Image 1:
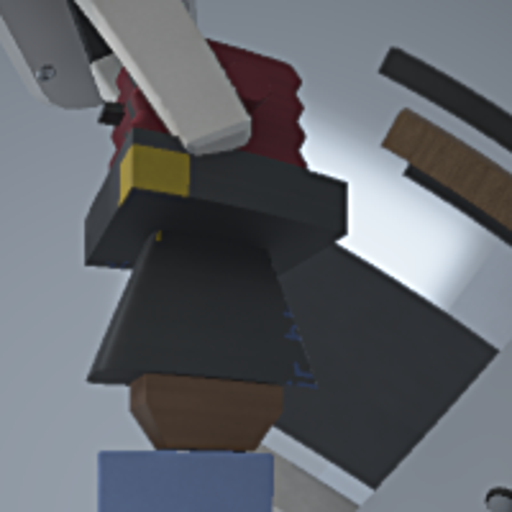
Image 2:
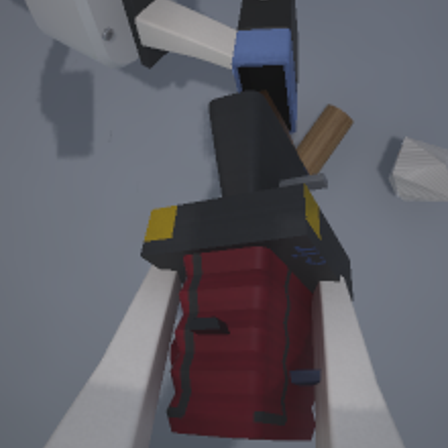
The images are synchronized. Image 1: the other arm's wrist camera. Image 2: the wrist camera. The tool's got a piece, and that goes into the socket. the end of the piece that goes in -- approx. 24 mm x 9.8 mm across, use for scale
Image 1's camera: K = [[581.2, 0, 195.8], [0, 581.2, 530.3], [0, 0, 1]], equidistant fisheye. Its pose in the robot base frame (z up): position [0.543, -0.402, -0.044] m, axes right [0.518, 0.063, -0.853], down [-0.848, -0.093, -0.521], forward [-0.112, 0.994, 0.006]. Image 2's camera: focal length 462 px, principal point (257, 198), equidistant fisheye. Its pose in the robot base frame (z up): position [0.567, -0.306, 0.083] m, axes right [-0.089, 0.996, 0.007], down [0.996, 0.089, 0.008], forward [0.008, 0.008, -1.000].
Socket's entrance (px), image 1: (183, 452)
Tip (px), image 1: (205, 450)
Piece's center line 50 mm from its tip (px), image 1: (208, 183)
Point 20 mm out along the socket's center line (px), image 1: (185, 336)
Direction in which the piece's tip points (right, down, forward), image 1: [-0.01, 1.00, 0.07]
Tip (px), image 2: (265, 111)
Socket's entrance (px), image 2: (266, 101)
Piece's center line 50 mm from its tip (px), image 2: (256, 294)
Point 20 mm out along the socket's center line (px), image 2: (261, 164)
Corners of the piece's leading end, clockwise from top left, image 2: (242, 95), (266, 89), (286, 126), (265, 131)
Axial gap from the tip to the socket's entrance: 0 mm
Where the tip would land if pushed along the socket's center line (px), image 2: (265, 110)
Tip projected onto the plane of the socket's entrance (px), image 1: (205, 453)

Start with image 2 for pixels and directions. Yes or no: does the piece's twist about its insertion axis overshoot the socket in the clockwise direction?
No

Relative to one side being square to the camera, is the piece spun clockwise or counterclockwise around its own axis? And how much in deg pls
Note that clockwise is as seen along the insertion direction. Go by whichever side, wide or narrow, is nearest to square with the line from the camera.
Counterclockwise, 24 deg

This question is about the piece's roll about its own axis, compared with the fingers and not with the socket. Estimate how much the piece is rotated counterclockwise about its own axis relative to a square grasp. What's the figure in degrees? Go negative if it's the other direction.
25

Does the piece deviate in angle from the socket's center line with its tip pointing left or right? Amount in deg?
Left, 1 deg

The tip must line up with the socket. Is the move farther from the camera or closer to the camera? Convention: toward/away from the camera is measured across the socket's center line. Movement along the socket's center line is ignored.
Closer

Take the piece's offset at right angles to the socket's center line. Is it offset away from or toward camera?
Away
